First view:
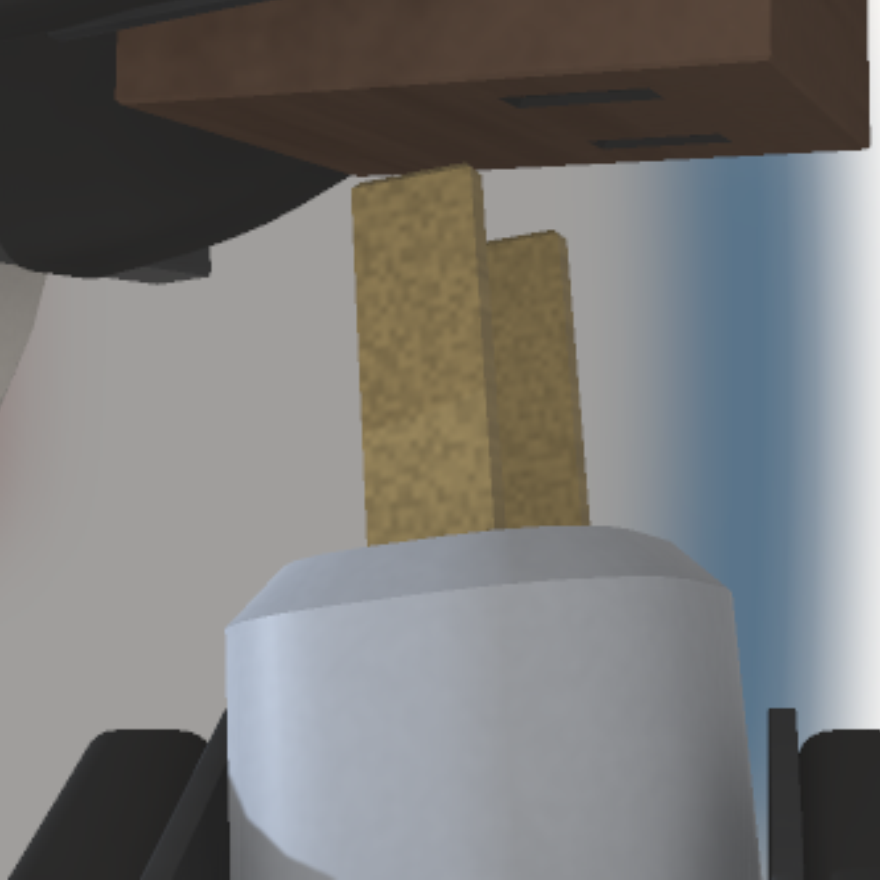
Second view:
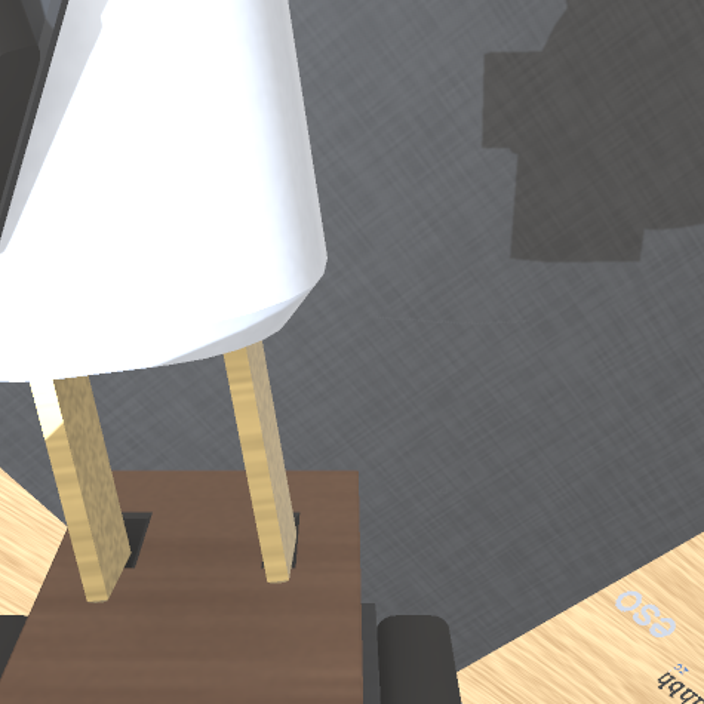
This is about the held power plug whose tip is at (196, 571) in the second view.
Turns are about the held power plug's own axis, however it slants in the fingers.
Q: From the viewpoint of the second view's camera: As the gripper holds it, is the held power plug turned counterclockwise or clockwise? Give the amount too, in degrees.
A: counterclockwise, 13°
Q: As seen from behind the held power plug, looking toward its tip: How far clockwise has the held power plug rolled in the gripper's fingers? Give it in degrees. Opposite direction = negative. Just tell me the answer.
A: -13
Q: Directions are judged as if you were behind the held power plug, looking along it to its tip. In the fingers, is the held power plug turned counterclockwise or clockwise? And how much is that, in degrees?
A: counterclockwise, 13°
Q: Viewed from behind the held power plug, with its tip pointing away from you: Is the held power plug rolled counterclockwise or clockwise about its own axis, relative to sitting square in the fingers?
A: counterclockwise
